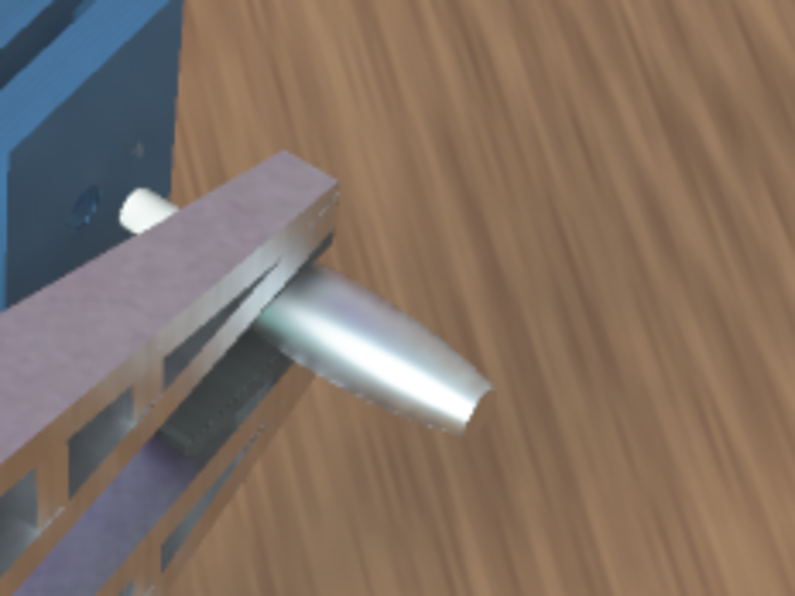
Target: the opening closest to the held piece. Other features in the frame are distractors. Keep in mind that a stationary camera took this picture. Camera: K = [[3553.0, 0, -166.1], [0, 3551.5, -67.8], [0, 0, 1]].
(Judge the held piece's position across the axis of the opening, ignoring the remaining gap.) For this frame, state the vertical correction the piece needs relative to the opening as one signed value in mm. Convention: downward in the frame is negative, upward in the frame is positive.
-2 mm
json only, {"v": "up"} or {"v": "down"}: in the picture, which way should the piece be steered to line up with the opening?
{"v": "down"}
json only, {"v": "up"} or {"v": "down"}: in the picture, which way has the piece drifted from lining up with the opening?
{"v": "up"}
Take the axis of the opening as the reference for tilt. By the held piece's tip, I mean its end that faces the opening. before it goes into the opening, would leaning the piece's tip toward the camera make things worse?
no
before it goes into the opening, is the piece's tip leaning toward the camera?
no
